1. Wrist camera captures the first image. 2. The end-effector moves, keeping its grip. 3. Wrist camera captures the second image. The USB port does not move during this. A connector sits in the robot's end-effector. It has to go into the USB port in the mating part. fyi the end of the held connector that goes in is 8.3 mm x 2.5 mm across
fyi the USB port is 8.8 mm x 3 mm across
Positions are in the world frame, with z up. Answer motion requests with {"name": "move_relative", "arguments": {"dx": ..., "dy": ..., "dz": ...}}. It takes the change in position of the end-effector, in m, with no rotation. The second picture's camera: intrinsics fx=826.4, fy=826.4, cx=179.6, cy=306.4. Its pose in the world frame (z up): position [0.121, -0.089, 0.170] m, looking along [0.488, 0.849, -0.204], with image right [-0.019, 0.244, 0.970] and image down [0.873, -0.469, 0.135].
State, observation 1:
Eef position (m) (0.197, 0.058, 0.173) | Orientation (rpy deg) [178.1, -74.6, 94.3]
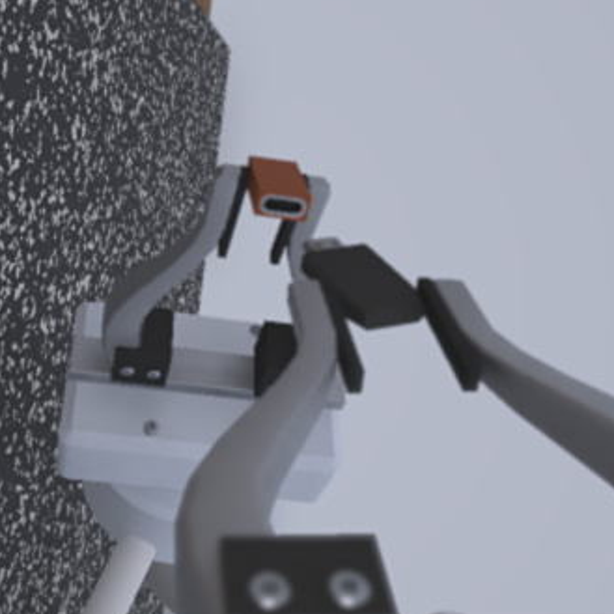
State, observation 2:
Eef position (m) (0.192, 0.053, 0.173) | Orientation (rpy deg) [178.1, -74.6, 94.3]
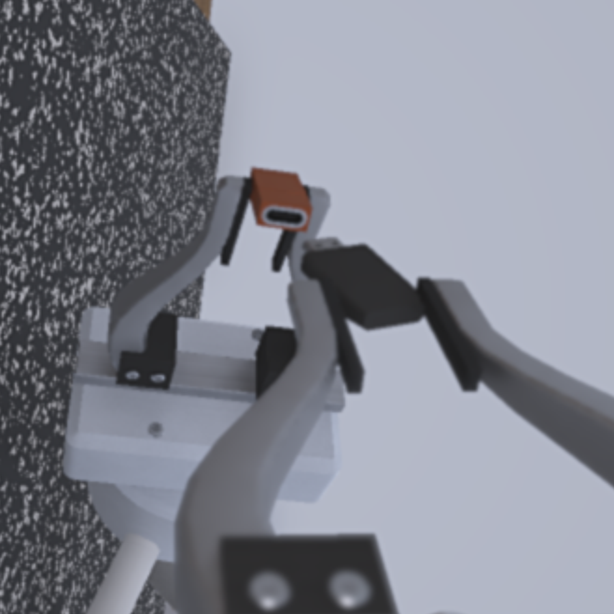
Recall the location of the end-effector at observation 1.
(0.197, 0.058, 0.173)
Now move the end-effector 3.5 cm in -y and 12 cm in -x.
{"name": "move_relative", "arguments": {"dx": -0.120, "dy": -0.035, "dz": 0.000}}
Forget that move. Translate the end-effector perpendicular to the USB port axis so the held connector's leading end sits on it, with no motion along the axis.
{"name": "move_relative", "arguments": {"dx": 0.001, "dy": -0.001, "dz": -0.005}}
